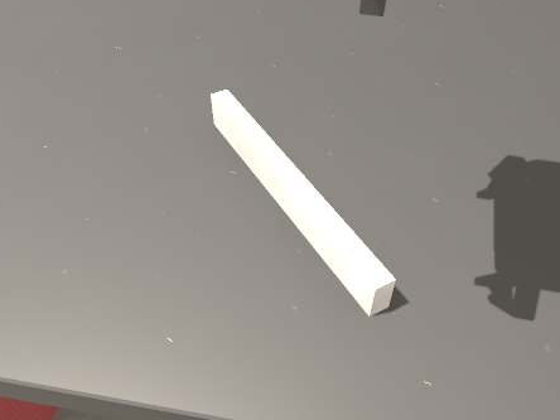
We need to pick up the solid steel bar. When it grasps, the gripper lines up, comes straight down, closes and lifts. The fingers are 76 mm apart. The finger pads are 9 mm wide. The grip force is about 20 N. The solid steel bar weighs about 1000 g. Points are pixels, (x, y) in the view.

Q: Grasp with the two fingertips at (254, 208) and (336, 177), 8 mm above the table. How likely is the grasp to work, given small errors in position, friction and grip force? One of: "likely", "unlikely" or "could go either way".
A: likely
